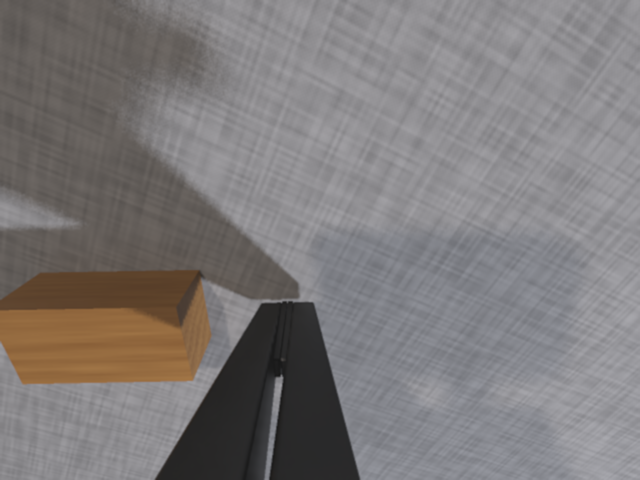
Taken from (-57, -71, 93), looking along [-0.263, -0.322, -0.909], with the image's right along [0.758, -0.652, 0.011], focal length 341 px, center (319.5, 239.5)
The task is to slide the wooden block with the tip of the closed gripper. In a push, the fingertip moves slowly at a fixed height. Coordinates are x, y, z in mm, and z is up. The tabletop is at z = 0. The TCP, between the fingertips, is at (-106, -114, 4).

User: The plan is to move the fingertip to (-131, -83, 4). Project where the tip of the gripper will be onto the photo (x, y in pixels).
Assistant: (158, 288)

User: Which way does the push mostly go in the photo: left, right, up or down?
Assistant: left

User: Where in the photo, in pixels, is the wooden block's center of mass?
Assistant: (114, 325)

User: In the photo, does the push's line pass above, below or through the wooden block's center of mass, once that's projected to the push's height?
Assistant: Above it

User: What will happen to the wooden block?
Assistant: It slides, and turns counterclockwise by about 15° (seen from above).

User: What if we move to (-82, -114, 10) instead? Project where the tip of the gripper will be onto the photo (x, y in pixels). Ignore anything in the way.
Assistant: (349, 274)

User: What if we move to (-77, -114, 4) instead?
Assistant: (360, 255)

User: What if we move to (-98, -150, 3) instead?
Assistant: (375, 358)

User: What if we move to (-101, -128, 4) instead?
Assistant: (328, 325)

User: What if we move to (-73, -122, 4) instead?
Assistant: (387, 265)
